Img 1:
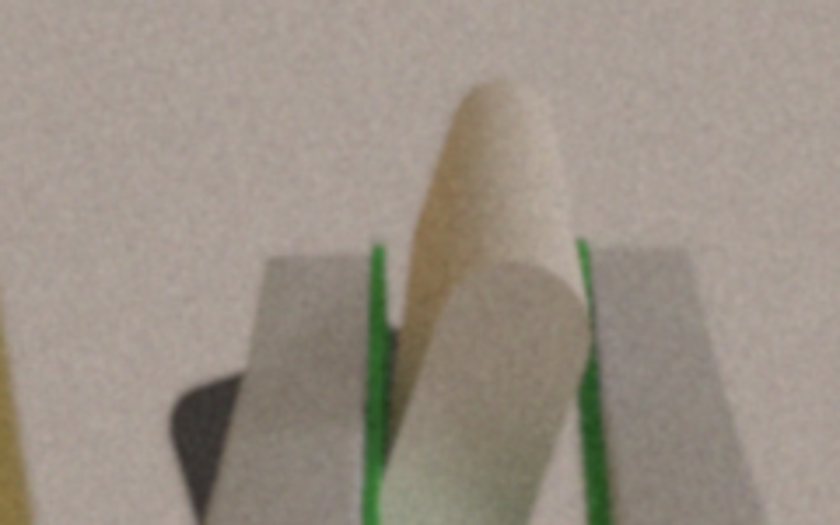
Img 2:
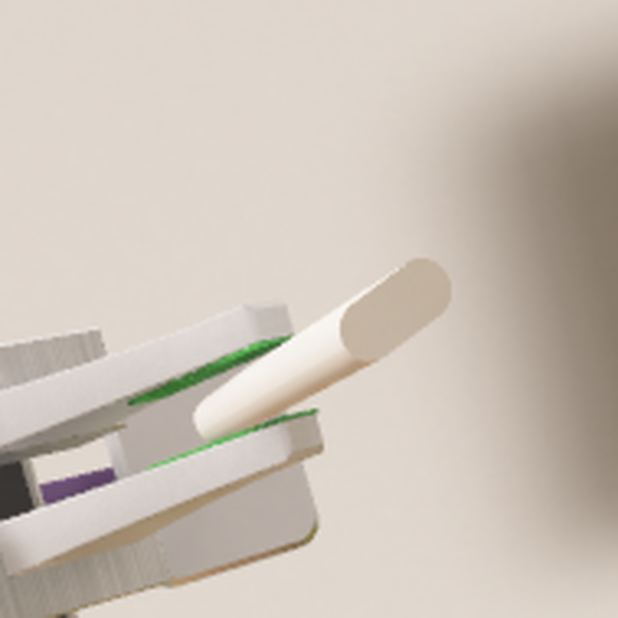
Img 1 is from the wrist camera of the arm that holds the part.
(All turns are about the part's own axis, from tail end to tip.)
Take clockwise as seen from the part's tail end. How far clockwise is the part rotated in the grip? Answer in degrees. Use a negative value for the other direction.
20
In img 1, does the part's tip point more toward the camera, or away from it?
Away
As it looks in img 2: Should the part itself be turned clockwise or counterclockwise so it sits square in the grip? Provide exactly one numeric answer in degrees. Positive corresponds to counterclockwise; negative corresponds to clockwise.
-20
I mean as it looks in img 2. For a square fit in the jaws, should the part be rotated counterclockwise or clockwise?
Clockwise
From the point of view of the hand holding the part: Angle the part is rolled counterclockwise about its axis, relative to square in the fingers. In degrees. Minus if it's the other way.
-20
